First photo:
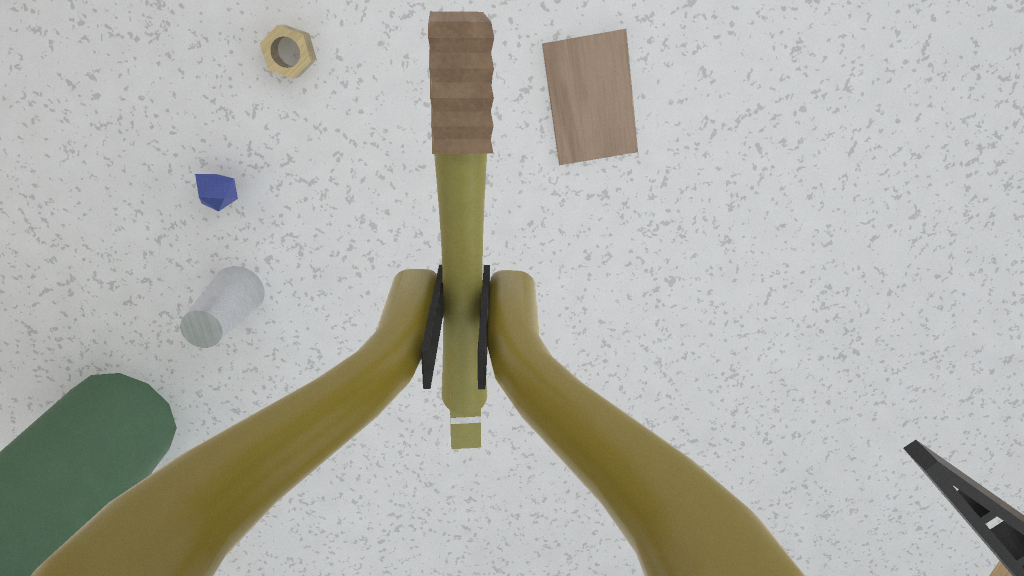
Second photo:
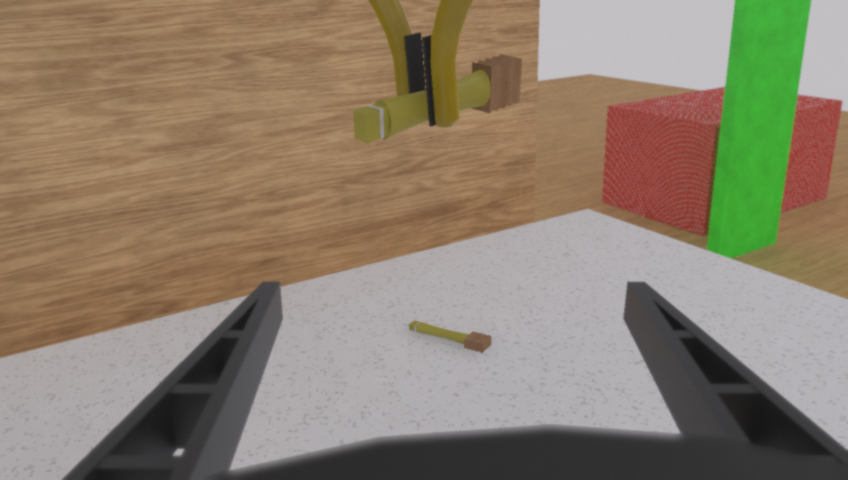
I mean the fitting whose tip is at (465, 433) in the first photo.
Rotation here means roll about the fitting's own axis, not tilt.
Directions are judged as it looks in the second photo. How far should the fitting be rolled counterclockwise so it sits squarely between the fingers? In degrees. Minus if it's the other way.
6

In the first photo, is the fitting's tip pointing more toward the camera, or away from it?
Away
